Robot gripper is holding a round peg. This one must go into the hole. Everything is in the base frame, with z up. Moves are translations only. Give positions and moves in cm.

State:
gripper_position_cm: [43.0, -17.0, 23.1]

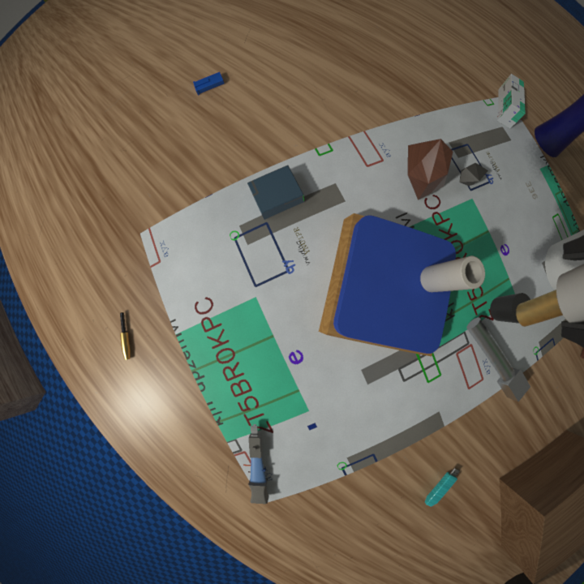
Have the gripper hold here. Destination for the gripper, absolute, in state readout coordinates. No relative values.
[43.0, -17.0, 23.1]
